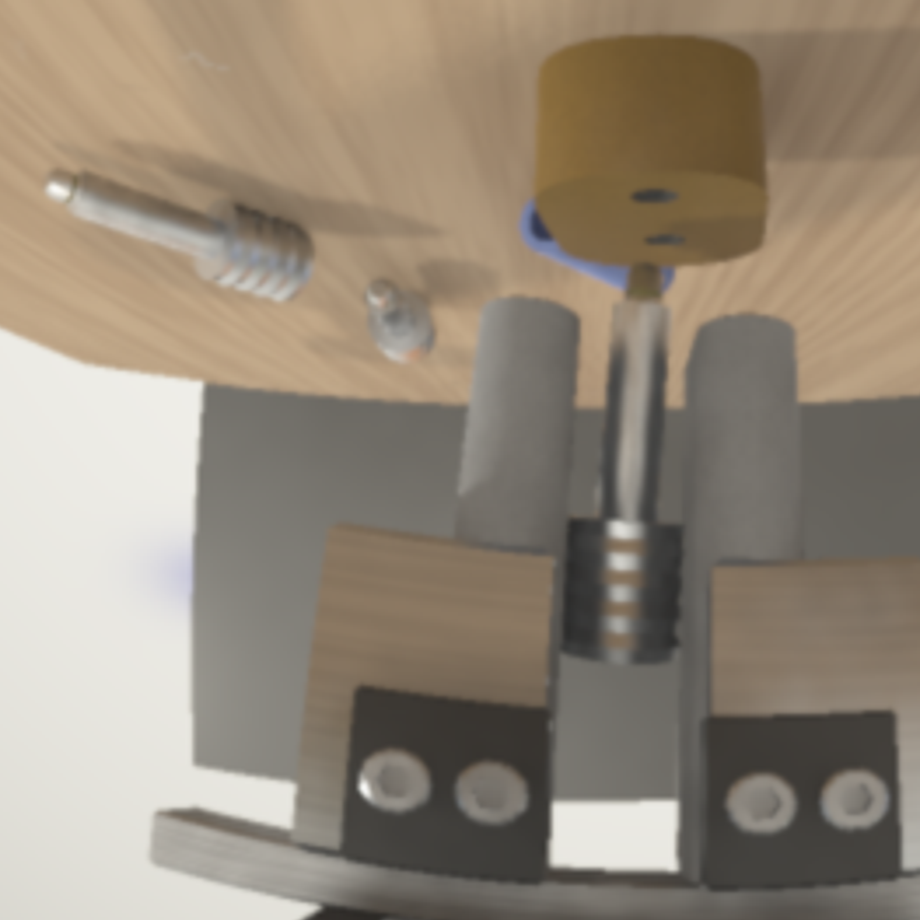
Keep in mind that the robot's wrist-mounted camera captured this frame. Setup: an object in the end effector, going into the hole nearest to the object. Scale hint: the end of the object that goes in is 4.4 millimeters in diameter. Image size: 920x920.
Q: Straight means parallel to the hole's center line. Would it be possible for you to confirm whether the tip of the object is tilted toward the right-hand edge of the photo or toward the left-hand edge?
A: It is tilted toward the right-hand edge.
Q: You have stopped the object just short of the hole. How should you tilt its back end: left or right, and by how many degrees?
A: Right, 6°
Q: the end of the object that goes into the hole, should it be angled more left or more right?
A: left
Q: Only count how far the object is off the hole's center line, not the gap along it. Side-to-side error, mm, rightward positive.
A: -2.2 mm
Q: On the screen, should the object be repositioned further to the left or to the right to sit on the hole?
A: It should be repositioned further to the right.
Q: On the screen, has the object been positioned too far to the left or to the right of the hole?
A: It has been positioned too far to the left.
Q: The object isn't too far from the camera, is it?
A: Yes, it is.
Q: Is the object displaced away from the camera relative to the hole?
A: Yes
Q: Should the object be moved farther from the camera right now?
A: No
